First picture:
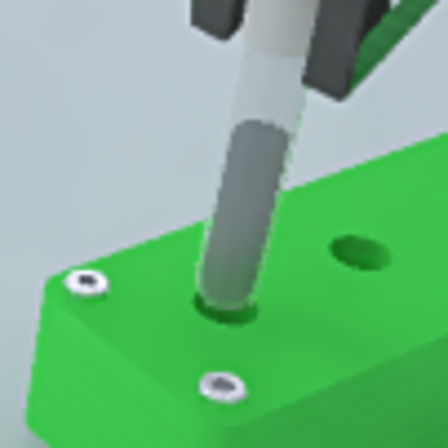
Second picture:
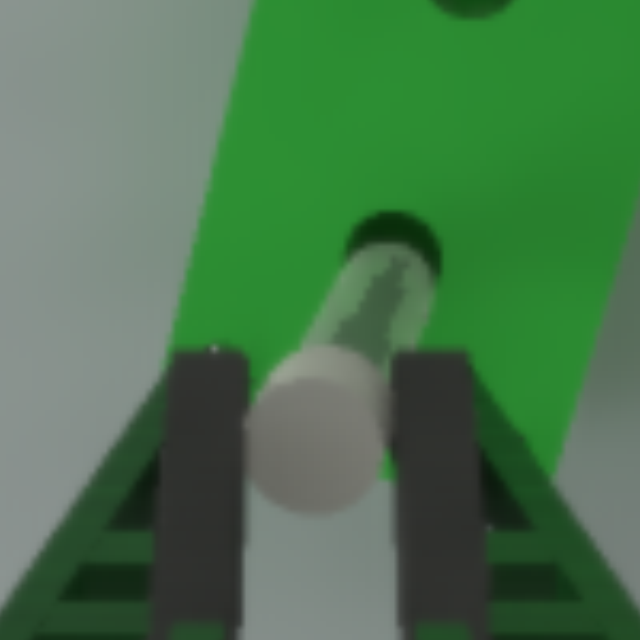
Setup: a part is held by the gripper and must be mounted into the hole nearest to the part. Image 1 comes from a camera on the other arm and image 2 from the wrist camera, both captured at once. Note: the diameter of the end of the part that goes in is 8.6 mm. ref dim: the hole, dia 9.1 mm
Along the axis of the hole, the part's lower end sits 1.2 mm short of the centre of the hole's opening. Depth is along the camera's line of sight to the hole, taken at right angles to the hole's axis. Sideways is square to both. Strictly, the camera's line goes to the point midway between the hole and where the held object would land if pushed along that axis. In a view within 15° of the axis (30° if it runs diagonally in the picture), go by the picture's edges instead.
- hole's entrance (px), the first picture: (225, 306)
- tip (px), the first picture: (222, 304)
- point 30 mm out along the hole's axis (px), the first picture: (267, 125)
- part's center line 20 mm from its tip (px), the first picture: (249, 185)
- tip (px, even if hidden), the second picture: (391, 279)
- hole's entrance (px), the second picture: (392, 259)
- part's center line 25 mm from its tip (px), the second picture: (357, 352)
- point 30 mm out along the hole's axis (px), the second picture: (350, 345)
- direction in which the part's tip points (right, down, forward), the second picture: [0.14, -0.27, 0.95]
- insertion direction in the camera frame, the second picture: [0.14, -0.27, 0.95]
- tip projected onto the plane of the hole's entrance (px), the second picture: (393, 276)
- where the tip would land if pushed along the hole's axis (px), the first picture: (220, 310)
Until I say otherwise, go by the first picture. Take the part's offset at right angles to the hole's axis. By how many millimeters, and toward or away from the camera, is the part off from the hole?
1.5 mm toward the camera.
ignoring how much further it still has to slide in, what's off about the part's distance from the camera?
it's too close
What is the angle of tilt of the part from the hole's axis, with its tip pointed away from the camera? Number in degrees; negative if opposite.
0
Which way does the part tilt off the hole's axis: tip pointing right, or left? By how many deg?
0 degrees
